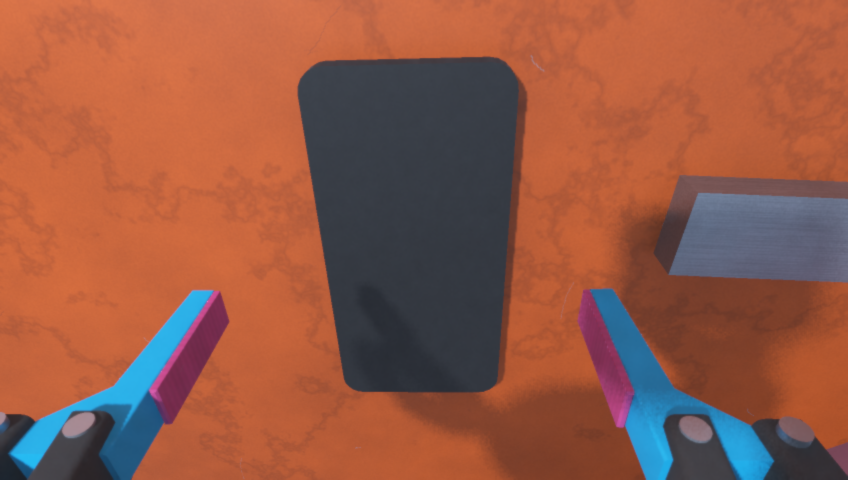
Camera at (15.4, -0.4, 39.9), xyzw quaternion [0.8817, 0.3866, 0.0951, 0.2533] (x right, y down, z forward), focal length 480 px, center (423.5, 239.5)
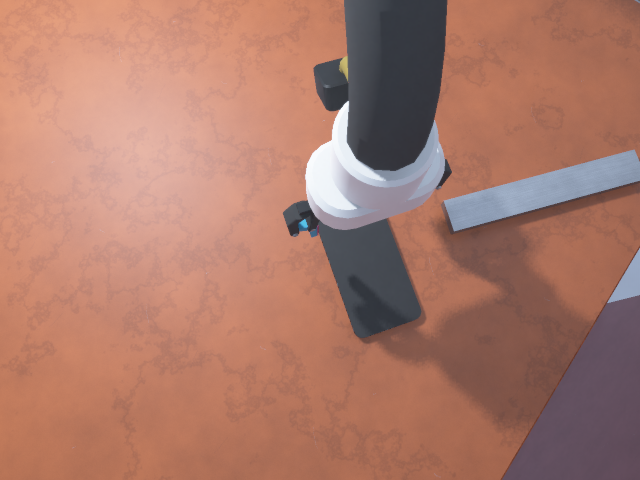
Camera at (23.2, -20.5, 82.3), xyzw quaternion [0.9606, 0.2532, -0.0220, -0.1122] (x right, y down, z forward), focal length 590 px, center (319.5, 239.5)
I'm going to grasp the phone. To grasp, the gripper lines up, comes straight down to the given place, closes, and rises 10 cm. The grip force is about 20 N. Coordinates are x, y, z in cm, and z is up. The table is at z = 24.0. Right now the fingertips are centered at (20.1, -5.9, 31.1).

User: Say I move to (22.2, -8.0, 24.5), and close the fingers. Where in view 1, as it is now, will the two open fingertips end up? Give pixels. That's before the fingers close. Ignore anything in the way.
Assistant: (304, 256) and (521, 255)

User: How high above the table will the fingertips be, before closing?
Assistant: 0.5 cm

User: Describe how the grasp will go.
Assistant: It's held firmly, and lifts cleanly.

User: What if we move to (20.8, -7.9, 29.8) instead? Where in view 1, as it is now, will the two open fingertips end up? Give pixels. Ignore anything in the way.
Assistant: (223, 326) and (522, 326)

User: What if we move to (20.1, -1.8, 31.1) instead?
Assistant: (339, 203) and (753, 198)
